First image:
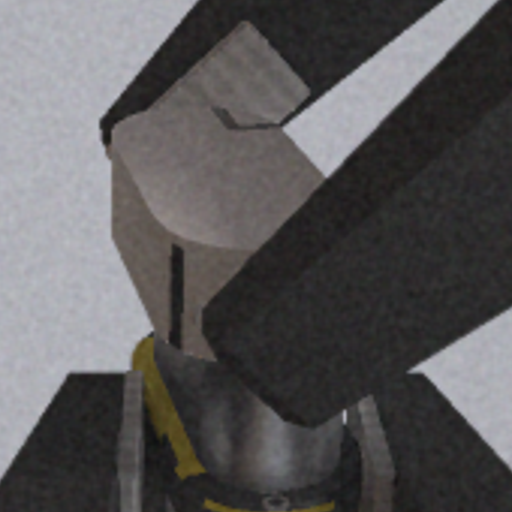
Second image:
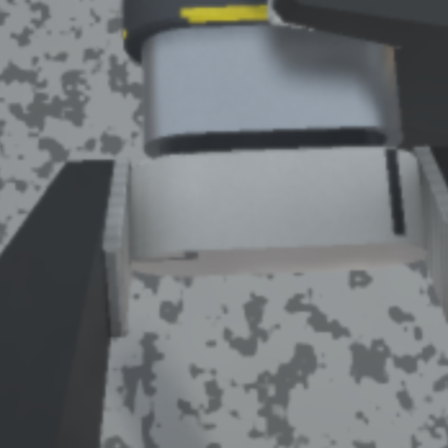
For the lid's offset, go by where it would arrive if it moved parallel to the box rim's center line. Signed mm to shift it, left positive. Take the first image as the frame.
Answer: -3.0 mm
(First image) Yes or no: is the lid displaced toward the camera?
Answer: Yes
